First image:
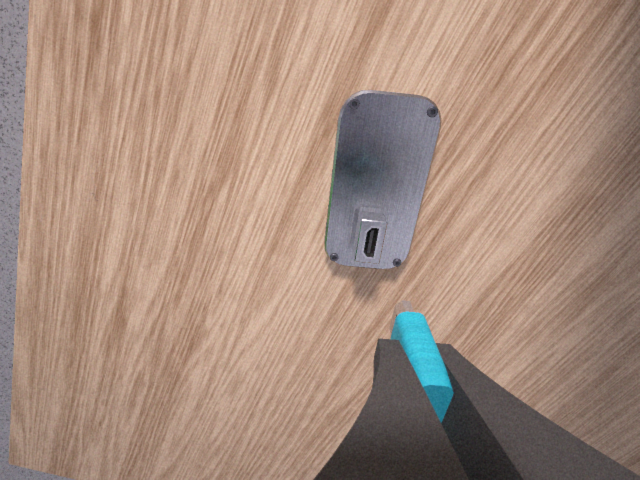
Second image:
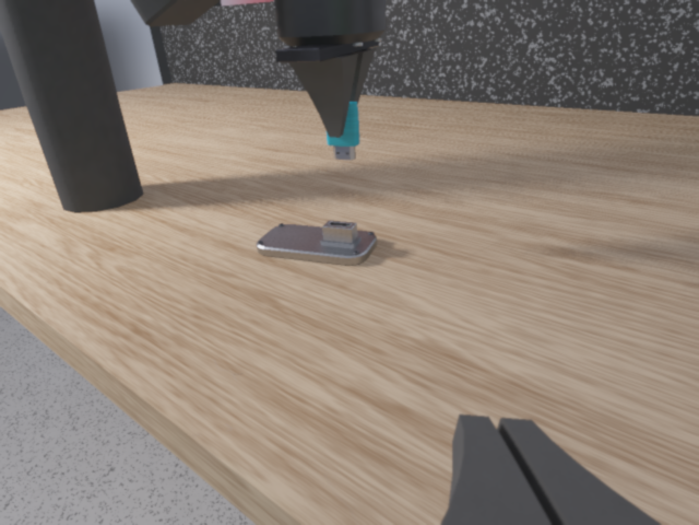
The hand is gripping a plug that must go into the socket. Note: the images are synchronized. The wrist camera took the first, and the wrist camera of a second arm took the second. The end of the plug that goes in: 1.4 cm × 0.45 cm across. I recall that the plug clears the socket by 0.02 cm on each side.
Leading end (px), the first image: [398, 317]
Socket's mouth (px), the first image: [370, 242]
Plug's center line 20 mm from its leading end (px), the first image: [413, 366]
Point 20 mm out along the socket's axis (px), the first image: [377, 266]
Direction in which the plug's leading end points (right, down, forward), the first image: [0.01, -0.46, 0.89]
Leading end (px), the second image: [344, 159]
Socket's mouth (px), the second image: [339, 224]
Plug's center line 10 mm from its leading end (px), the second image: [343, 143]
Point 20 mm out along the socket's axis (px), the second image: [337, 195]
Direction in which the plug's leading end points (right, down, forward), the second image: [0.05, 0.88, 0.47]
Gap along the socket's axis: 43.0 mm
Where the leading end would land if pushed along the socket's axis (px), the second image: [348, 222]
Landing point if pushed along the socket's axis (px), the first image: [378, 253]
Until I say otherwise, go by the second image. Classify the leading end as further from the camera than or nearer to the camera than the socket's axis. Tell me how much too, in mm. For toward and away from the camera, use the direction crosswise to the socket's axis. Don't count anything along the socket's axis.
Further, 2.3 mm
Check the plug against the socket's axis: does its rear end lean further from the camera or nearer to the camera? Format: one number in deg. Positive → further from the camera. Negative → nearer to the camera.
0
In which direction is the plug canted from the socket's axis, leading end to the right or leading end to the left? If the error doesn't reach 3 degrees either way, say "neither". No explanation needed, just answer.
neither
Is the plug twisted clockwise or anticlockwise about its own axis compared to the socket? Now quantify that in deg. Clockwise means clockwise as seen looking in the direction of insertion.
0 degrees
